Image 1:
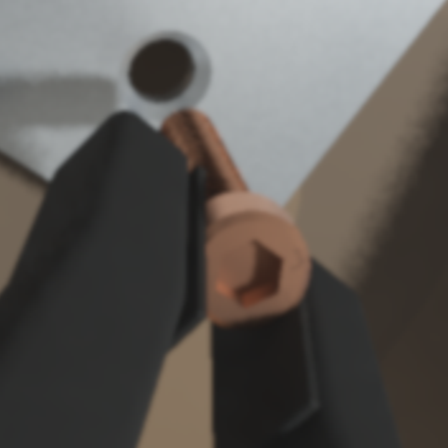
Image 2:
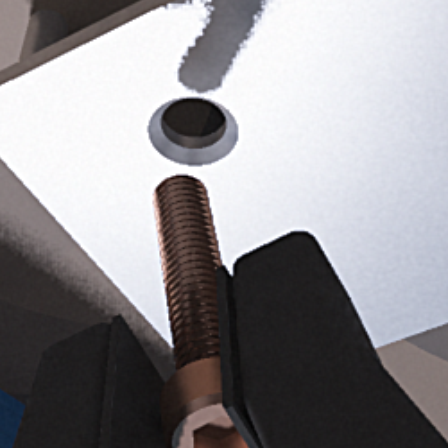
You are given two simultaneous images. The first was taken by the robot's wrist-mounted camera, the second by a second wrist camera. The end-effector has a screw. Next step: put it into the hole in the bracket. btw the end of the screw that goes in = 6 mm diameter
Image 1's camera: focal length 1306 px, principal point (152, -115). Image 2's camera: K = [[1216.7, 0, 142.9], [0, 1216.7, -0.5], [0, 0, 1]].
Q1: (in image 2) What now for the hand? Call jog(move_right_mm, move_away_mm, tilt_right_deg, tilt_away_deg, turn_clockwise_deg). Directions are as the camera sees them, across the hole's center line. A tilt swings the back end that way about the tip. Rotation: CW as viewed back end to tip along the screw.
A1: jog(1.0, 1.3, -9, 5, 0)
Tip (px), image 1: (186, 136)
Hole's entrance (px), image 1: (165, 76)
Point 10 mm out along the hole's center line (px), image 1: (191, 115)
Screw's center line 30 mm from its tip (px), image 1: (247, 267)
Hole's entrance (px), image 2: (193, 131)
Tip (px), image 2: (179, 195)
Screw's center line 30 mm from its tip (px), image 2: (220, 428)
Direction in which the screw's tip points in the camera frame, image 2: [-0.08, -0.49, 0.87]
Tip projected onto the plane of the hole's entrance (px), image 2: (184, 122)
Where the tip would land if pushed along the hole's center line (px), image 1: (156, 89)
